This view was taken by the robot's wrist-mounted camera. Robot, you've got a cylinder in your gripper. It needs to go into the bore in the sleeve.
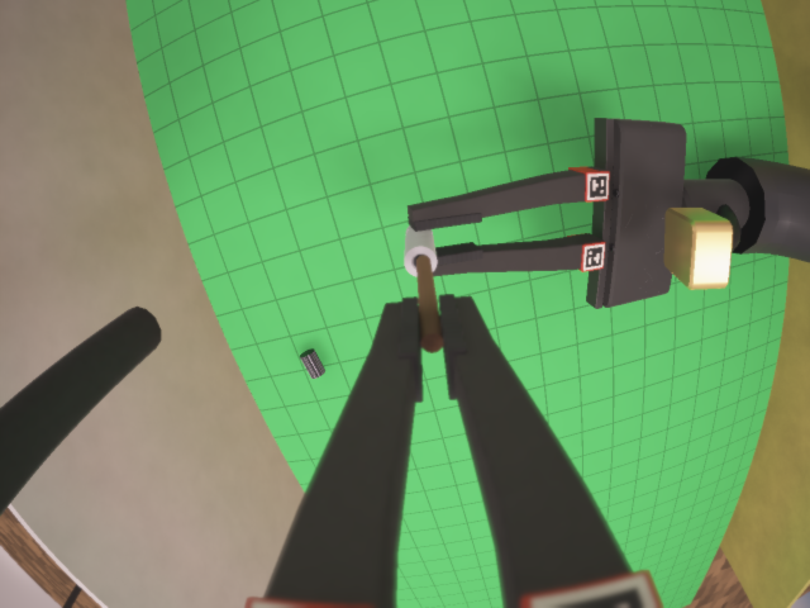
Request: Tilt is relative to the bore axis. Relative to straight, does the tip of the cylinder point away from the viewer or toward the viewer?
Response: away

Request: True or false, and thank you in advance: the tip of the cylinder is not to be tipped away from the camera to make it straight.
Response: True

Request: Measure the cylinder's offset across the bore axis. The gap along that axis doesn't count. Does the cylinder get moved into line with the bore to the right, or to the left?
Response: left

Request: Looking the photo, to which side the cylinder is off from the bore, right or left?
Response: Right

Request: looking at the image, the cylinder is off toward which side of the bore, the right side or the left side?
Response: the right side
